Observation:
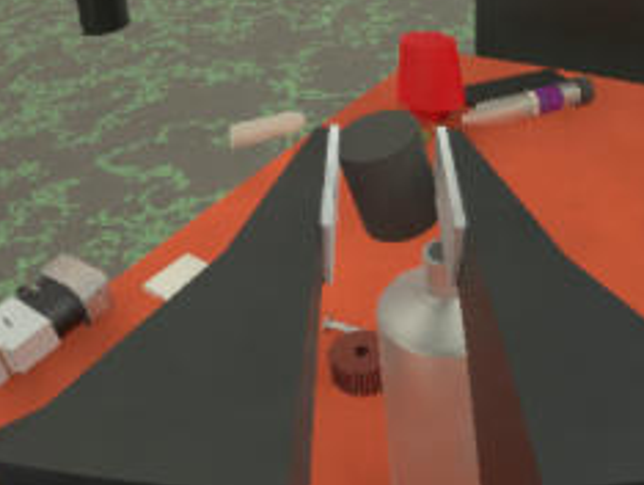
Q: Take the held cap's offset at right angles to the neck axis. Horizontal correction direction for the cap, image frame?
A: right
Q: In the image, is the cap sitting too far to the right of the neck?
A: No
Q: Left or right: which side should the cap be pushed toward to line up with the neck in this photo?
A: right
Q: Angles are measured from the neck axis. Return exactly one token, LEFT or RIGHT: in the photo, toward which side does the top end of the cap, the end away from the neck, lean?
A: LEFT
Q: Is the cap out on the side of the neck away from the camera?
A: No
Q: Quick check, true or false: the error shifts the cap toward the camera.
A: True
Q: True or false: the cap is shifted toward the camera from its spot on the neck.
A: True
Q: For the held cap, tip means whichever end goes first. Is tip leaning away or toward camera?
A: away
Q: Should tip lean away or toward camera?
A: toward
